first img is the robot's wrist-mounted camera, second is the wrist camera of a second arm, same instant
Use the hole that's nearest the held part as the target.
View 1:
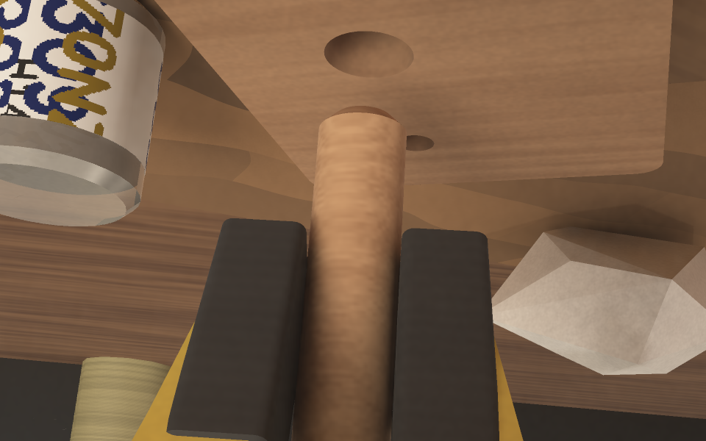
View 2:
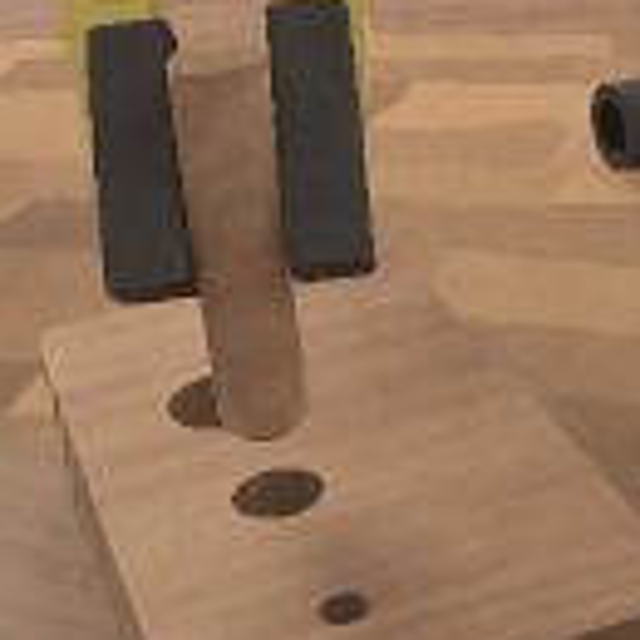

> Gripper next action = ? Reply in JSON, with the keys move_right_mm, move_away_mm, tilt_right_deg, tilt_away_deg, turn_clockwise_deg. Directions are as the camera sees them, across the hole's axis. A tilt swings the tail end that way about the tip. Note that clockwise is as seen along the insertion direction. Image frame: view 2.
{"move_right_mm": 0.0, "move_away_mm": -0.2, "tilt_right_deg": 0, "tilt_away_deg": 0, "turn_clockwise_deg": 0}
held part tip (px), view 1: [363, 119]
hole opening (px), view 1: [368, 55]
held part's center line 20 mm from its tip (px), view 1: [351, 296]
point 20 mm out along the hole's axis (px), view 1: [357, 222]
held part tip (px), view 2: [266, 426]
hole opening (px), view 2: [278, 492]
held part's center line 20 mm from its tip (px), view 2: [240, 251]
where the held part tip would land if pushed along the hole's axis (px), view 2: [277, 492]
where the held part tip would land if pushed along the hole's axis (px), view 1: [368, 54]
